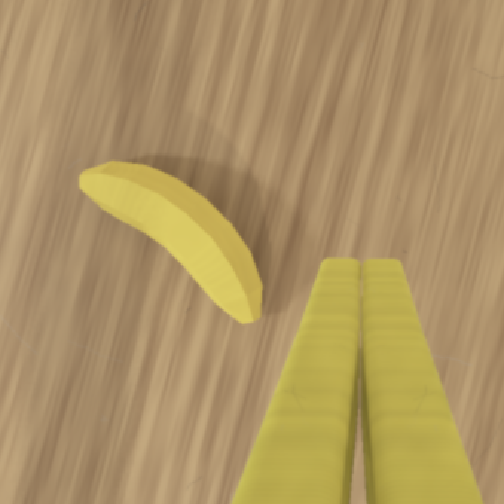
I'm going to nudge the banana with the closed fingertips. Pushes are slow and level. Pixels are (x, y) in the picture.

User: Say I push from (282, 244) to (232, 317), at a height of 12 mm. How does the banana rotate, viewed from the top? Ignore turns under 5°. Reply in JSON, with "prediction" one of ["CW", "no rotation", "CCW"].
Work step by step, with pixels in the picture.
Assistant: In the picture, it goes mostly down.
The center of mass is at (180, 229).
The push's line passes right of the center of mass.
Pushing down, right of the center of mass, turns it clockwise.
Answer: {"prediction": "CW"}
